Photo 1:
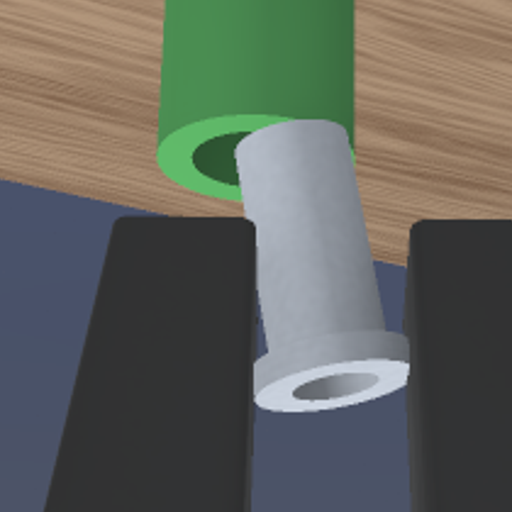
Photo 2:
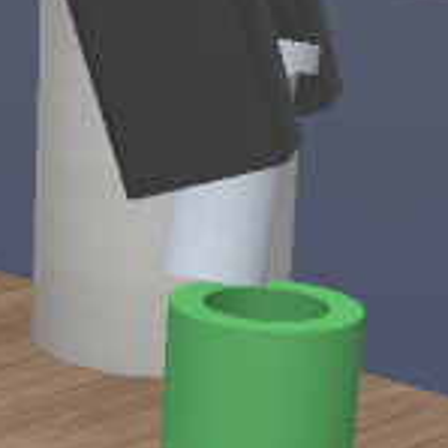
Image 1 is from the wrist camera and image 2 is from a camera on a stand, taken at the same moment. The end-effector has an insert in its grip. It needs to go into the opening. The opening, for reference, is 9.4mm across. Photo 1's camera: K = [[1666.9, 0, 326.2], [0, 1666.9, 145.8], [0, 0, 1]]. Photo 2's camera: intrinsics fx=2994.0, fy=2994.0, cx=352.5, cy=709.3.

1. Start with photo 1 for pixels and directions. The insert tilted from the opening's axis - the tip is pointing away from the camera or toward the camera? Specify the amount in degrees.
toward, 3°
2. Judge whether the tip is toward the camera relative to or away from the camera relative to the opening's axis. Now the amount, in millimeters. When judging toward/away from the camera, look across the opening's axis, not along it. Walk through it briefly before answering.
Photo 1: tip at (291,144), opening at (256,160)
Photo 2: tip at (213,277), opening at (266,304)
Let g be the gap along the axis, d the offset away from photo 1's camera, and s the offset to the right in photo 1
s ≈ 2.5 mm
In photo 1 it looks -1.2 mm out along the axis: 0.9 g + 0.44 d - 0.01 s = -1.2
In photo 2 it looks -4.1 mm across the axis (right is positive): 0.99 d + 0.17 s = -4.1
Solving: g = 0.9 mm, d = -4.6 mm
Answer: toward, 4.6 mm
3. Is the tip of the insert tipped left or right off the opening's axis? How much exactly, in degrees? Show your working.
Tip at (291,144)
10 mm back along its center line: (315,276)
If it were straight, that would be at (289,275)
The difference has a component of 26.4 px right
At about 14.68 px/mm, that's 26.4 / 14.68 = 1.8 mm
Its tail end leans asin(1.8 / 10) = 10° that way, so its tip points left
Answer: left, 10°
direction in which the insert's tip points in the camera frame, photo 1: [-0.17, -0.90, 0.39]
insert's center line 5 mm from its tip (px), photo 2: (223,210)
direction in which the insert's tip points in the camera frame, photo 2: [-0.15, 0.96, 0.22]
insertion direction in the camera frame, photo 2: [-0.08, 0.92, 0.39]
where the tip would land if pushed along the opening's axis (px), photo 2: (213,288)
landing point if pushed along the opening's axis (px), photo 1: (291,133)
